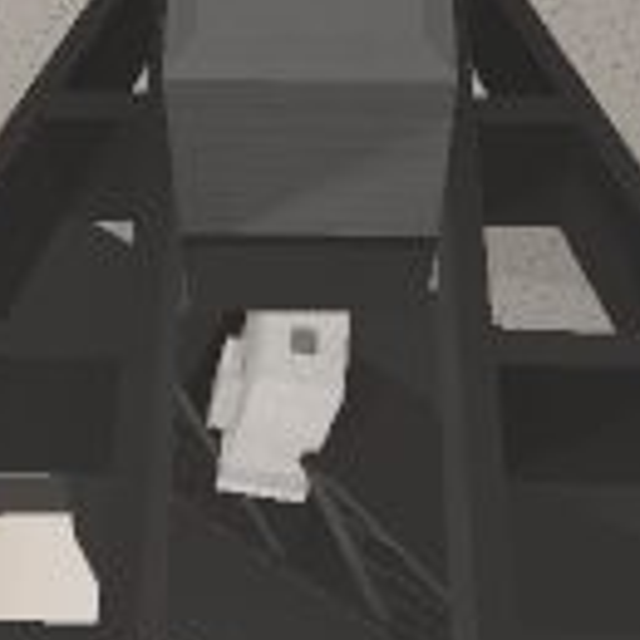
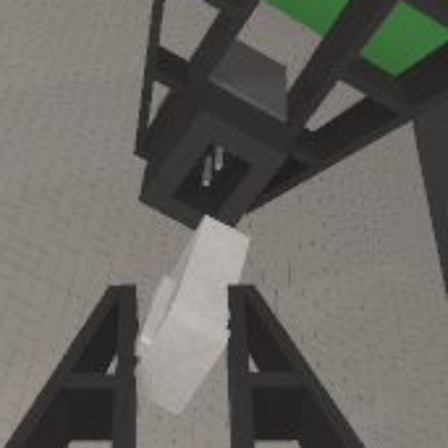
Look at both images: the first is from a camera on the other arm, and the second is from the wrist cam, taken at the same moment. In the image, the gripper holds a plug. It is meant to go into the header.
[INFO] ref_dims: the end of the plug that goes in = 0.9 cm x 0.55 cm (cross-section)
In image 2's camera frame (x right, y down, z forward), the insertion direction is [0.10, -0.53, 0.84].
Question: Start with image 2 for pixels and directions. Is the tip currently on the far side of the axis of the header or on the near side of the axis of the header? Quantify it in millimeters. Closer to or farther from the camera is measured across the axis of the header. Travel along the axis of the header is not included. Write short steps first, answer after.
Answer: Image 2: tip at x=210, y=253, header at x=211, y=181
Image 1: tip at x=306, y=317, header at x=308, y=173
Let g be the gap along the axis, d the offset away from image 2's camera, and s the offset to the right in image 2
s ≈ 0.6 mm
In image 2 it looks 8.0 mm out along the axis: 0.55 g + 0.84 d = 8.0
In image 1 it looks 8.6 mm out along the axis: 0.43 g - 0.8 d + 0.41 s = 8.6
Solving: g = 16.7 mm, d = -1.4 mm
So: Near side, 1.4 mm

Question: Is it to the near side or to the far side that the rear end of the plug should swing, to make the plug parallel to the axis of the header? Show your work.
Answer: Tip at x=210, y=253
10 mm back along its center line: x=193, y=307
If it were straight, that would be at x=205, y=312
The difference has a component of 3.7 px to the near side
At about 7.48 px/mm, that's 3.7 / 7.48 = 0.5 mm
Its rear end leans asin(0.5 / 10) = 3° that way, so its tip points to the far side
So: Far side

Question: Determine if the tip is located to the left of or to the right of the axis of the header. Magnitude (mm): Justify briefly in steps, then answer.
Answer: Tip at x=210, y=253, header at x=211, y=181
Gap along the axis ≈ 16.8 mm
Pushed straight in, it lands at x=217, y=172
Its miss has a component of 4.9 px right
Scale that way ≈ 7.94 px/mm
Offset = 4.9 / 7.94 = 0.6 mm
So: Right, 0.6 mm

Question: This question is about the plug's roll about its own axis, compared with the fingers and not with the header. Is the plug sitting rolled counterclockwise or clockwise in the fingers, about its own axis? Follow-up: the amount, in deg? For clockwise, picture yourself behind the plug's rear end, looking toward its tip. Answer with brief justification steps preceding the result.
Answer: Across its tip, its midline runs from x=188, y=242 to x=232, y=265
Square in the fingers, that would run from x=186, y=251 to x=234, y=256
So it's rolled about 26° clockwise
So: Clockwise, 26°

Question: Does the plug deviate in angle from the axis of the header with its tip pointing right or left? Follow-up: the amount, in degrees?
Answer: Right, 7°

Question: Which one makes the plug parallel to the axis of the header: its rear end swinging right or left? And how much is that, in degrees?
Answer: Right, 7°
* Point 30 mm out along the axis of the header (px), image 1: x=308, y=369
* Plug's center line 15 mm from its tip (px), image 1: x=276, y=396
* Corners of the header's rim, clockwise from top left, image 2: x=210, y=142, x=253, y=165, x=212, y=219, x=170, y=197
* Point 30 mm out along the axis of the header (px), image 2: x=196, y=344
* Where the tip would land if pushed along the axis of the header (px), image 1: x=306, y=199
